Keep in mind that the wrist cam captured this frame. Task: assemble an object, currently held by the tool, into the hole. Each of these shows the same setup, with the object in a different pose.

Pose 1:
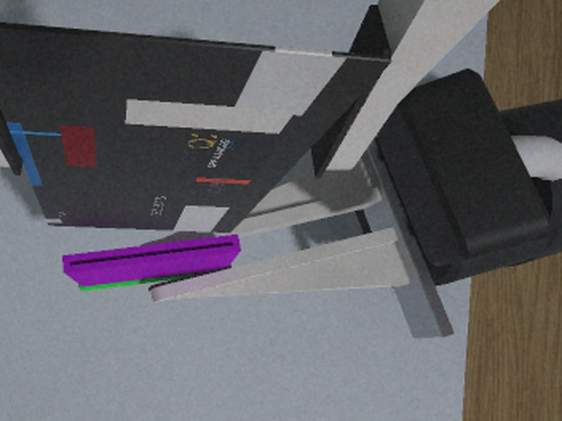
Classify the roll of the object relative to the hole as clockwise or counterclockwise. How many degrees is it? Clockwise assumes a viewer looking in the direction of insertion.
8 degrees clockwise
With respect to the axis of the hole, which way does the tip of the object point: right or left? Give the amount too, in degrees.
7 degrees left
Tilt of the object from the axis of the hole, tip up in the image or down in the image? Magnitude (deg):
2 degrees down
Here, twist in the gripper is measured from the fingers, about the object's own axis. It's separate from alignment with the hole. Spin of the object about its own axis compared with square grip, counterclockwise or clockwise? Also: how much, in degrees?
0 degrees
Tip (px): x=141, y=228

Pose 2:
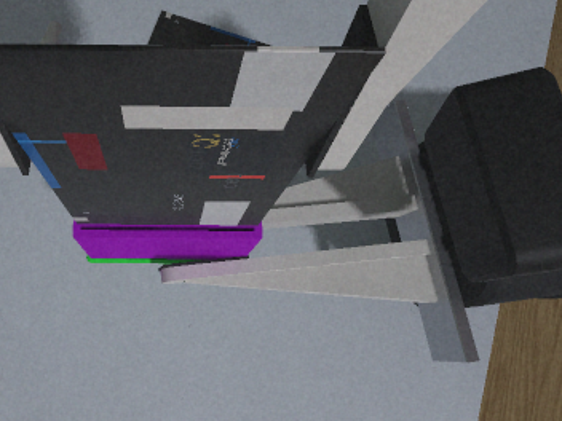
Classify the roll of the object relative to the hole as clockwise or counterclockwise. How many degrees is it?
0 degrees
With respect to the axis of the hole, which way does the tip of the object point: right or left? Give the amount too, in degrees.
0 degrees
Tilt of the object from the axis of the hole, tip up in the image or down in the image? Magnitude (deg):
0 degrees
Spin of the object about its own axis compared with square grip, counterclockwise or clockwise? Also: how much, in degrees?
0 degrees
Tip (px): x=167, y=223

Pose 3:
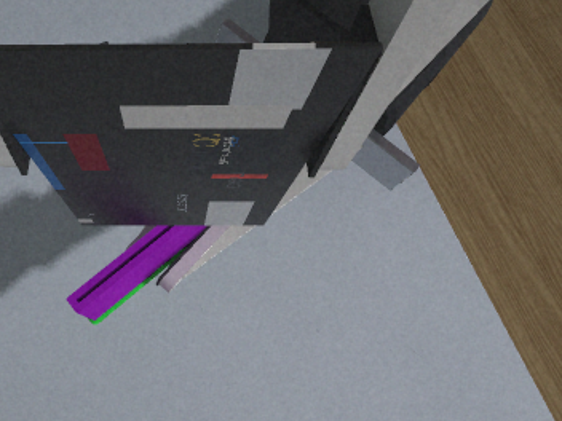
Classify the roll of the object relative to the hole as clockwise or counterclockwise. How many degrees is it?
40 degrees clockwise
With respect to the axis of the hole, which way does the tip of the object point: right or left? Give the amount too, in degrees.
1 degree right
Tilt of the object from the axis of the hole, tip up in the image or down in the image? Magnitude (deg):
0 degrees
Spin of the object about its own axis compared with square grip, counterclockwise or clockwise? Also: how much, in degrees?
0 degrees
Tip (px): x=172, y=224

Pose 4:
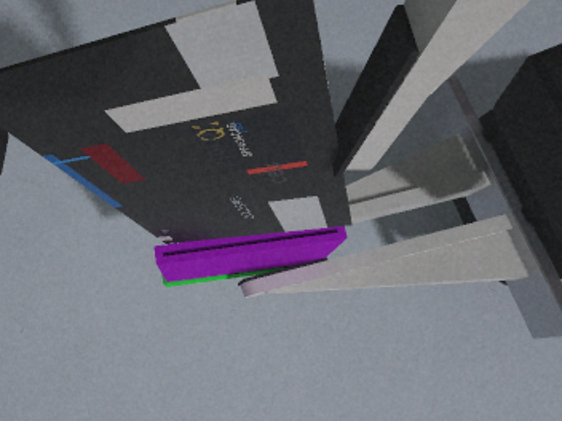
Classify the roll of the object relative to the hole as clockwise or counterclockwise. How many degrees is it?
7 degrees clockwise
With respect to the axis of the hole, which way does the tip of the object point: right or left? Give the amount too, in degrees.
18 degrees right
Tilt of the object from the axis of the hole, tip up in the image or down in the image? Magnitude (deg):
4 degrees down
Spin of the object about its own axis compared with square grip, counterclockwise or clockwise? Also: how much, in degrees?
1 degree clockwise
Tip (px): x=252, y=233

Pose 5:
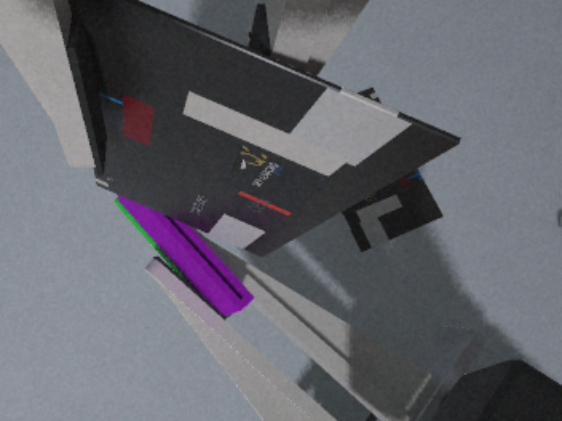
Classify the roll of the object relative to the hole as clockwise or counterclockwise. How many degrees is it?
26 degrees counterclockwise
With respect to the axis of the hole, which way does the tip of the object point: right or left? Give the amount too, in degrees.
3 degrees left
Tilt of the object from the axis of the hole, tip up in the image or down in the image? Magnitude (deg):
1 degree up
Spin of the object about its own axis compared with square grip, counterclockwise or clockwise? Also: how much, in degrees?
23 degrees clockwise
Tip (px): x=179, y=220

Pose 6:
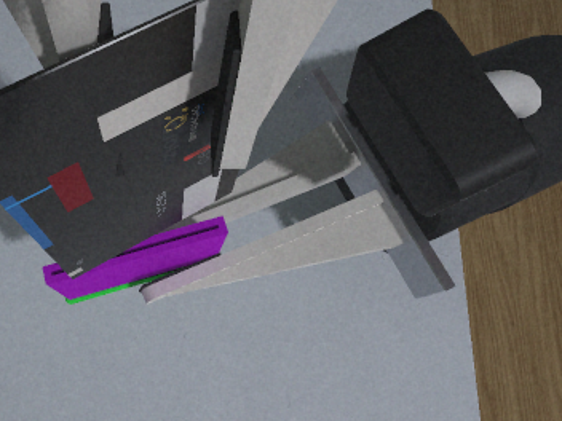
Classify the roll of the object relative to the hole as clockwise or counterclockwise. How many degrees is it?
14 degrees counterclockwise
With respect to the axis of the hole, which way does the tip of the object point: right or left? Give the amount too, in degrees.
0 degrees
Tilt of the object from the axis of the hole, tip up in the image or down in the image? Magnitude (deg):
2 degrees down
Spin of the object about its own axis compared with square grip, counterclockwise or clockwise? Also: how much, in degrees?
30 degrees counterclockwise
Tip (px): x=154, y=233

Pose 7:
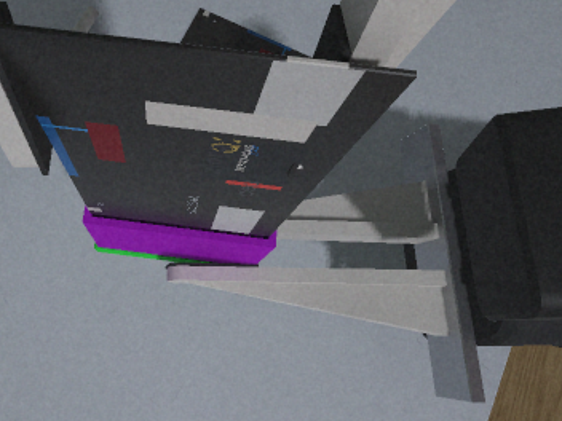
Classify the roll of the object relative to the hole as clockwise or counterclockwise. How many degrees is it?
0 degrees
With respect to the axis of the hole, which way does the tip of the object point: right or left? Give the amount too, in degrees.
0 degrees
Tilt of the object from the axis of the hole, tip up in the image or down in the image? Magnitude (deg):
0 degrees
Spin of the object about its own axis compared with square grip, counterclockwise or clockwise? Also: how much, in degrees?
7 degrees clockwise
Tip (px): x=179, y=223

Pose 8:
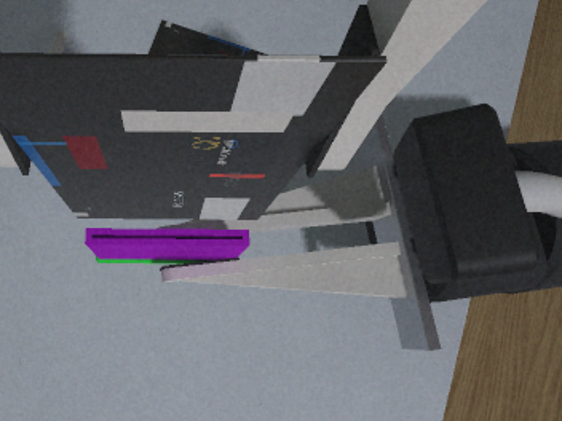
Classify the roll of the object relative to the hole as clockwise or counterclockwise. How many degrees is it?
0 degrees
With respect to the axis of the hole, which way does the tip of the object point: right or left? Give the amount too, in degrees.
0 degrees
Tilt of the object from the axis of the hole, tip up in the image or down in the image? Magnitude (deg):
0 degrees
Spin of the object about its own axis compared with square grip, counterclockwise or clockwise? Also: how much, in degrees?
0 degrees
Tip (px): x=167, y=217
